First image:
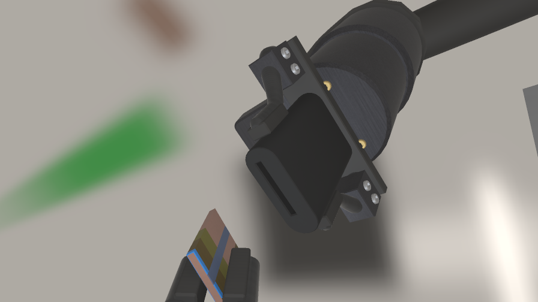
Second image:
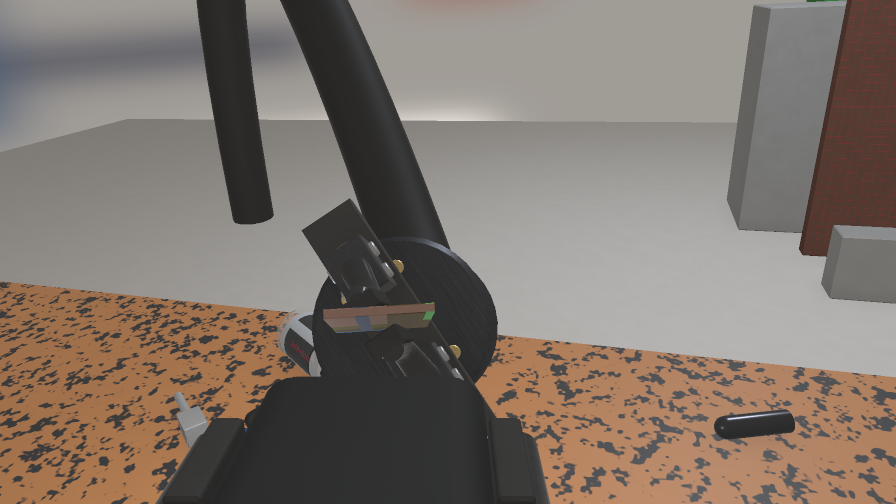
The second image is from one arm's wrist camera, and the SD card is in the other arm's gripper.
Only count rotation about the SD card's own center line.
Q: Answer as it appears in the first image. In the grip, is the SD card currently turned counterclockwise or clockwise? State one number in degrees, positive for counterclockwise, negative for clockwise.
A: 29.6
